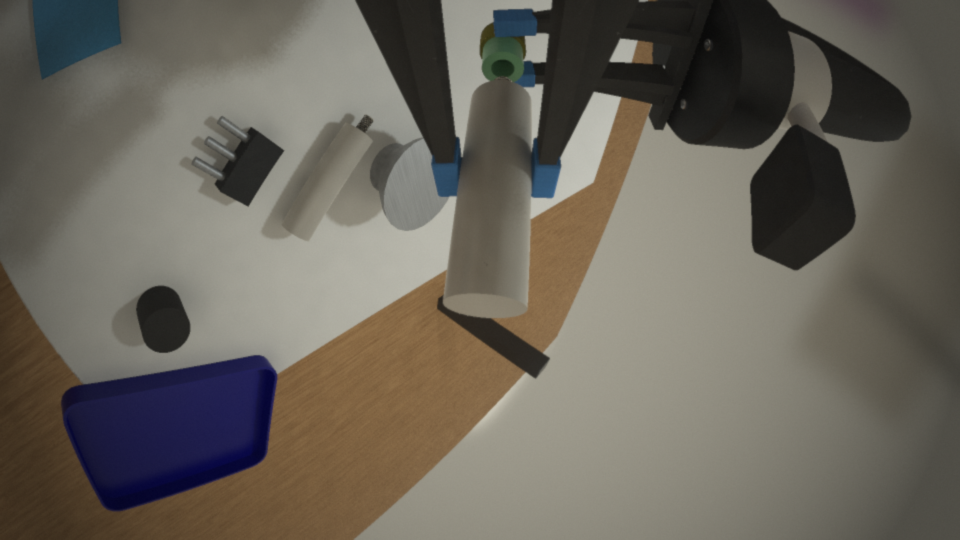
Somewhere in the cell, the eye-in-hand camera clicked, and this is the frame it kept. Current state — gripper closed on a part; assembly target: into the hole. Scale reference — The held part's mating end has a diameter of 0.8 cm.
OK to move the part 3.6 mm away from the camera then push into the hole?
No. That move goes the wrong way. Swing the part's rear end 2° right, pivoting on its tip. Shift the part 3.6 mm towards the camera. Then slide it straight in.

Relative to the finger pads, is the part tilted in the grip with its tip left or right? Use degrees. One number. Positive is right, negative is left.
+3

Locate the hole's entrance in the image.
(502, 68)

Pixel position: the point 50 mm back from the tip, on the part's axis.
(494, 187)

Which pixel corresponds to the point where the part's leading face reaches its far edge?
(502, 91)

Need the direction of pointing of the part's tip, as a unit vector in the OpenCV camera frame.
[0.08, -0.92, 0.37]

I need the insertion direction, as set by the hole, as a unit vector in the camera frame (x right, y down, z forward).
[0.04, -0.92, 0.39]

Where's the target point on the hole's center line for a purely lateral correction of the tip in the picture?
(502, 76)

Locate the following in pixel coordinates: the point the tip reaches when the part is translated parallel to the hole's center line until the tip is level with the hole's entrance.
(502, 76)
